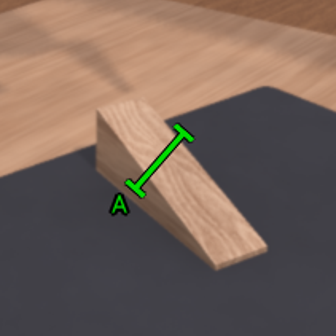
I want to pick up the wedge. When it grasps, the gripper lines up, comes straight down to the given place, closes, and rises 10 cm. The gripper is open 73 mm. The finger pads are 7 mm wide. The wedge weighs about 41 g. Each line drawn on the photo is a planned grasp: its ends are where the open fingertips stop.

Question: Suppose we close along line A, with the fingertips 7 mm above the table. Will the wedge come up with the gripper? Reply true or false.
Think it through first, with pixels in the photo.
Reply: Open fingertips: (135, 188) and (183, 132)
Way in: a finger hits the wedge at (132, 155).
Answer: false
